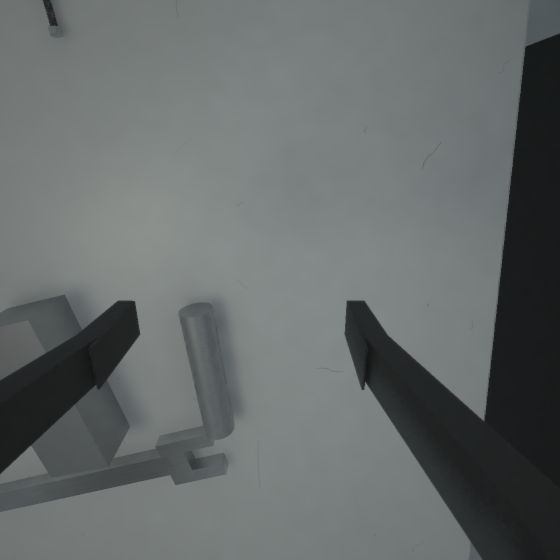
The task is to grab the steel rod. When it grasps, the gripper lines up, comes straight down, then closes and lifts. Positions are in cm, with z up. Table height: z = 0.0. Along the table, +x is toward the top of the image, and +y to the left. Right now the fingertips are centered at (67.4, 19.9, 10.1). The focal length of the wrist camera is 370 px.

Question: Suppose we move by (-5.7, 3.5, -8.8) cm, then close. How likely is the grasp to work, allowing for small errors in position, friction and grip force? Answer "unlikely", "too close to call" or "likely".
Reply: too close to call
